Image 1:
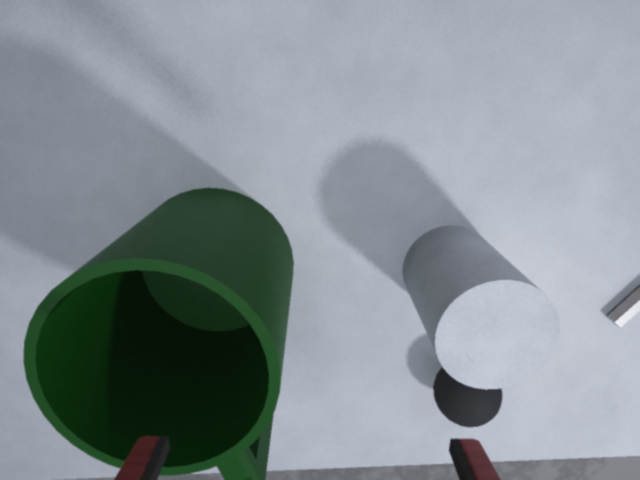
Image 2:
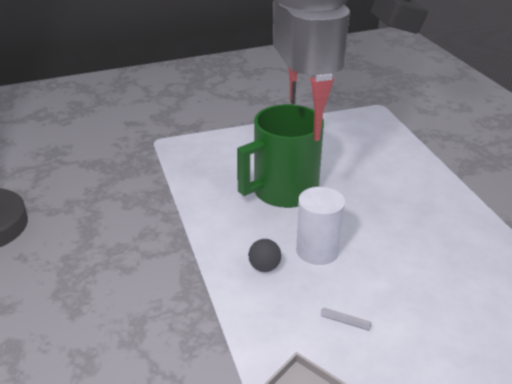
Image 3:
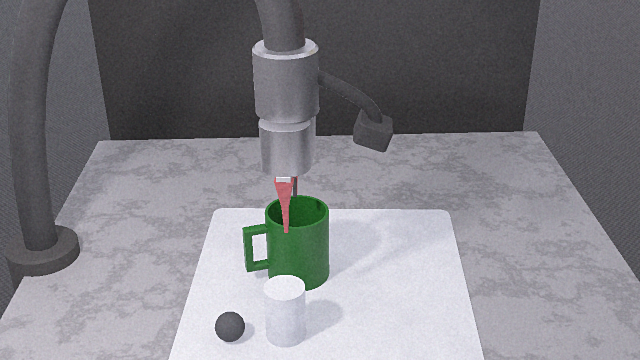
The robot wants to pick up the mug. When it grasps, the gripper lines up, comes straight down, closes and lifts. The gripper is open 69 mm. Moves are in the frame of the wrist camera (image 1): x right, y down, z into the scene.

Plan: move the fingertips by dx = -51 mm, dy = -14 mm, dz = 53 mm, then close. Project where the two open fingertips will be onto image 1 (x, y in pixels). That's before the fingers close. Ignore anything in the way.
(76, 338) and (266, 340)

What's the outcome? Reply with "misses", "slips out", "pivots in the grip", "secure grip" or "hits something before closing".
hits something before closing
